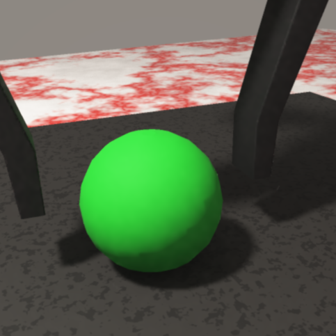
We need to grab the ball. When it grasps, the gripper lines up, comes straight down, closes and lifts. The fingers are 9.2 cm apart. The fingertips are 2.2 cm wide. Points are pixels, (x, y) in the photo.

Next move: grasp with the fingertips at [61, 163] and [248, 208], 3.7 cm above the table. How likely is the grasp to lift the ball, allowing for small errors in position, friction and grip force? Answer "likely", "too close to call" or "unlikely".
too close to call
